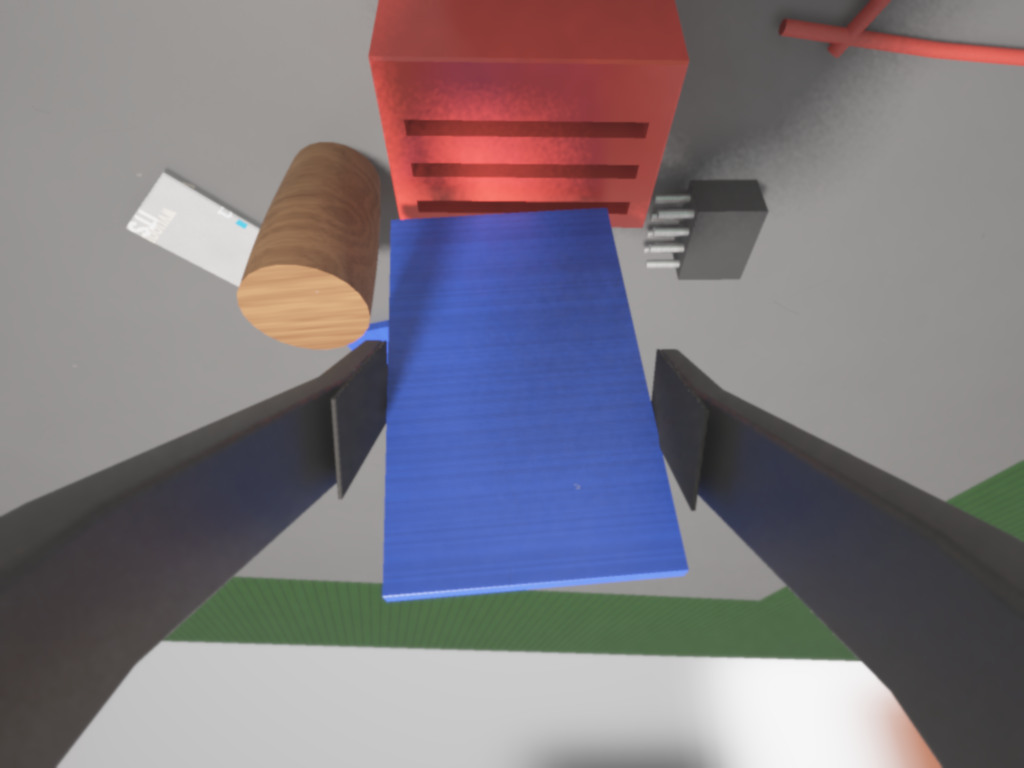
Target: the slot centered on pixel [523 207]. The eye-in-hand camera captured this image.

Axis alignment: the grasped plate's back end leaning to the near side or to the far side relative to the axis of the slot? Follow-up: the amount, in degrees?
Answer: Near side, 1 deg
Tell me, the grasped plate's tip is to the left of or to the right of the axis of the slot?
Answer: Left
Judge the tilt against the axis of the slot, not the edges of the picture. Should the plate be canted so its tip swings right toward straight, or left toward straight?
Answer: Right
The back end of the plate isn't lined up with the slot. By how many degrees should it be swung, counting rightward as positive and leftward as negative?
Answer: -5°
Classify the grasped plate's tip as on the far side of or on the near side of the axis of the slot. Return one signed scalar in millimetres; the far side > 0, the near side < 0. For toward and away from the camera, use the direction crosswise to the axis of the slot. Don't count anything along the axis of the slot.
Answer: -1.3
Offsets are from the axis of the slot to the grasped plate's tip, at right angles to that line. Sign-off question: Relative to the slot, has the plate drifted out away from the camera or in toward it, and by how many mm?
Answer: In toward the camera, 1.3 mm
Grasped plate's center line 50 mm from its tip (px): [515, 371]
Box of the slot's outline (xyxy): [416, 200, 630, 214]
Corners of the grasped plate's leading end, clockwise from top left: [390, 219], [607, 207], [605, 218], [393, 230]
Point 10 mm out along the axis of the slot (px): [524, 233]
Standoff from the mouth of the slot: 5.7 mm
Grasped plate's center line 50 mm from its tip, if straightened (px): [498, 373]
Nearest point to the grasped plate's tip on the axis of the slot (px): [523, 222]
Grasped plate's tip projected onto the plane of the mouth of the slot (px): [500, 204]
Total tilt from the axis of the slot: 5 deg
